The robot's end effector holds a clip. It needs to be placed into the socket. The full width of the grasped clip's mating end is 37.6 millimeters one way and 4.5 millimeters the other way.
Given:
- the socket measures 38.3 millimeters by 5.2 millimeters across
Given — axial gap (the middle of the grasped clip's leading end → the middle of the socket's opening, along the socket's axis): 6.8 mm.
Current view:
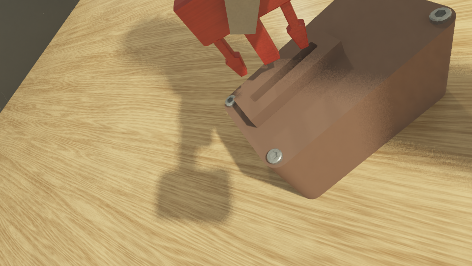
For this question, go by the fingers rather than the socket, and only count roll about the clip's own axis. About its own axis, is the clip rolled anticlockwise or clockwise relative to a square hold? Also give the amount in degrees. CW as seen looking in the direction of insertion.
3° anticlockwise

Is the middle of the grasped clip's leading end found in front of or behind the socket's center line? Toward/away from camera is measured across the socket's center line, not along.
behind

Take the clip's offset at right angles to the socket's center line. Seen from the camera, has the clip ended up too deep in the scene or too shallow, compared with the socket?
Too deep

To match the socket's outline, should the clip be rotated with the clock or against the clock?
against

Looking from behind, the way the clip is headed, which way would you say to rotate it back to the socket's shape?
Counterclockwise.
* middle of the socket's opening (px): [282, 72]
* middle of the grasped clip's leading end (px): [272, 59]
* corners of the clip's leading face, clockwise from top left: [240, 70], [307, 39], [309, 45], [240, 77]
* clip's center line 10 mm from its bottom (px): [262, 44]
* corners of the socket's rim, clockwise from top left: [249, 96], [311, 41], [318, 45], [254, 102]
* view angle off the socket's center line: 46°
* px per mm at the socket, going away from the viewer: 1.5
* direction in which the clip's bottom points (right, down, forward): [0.51, 0.45, 0.73]
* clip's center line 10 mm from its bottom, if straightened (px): [262, 44]
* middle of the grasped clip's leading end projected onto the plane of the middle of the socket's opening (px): [278, 68]
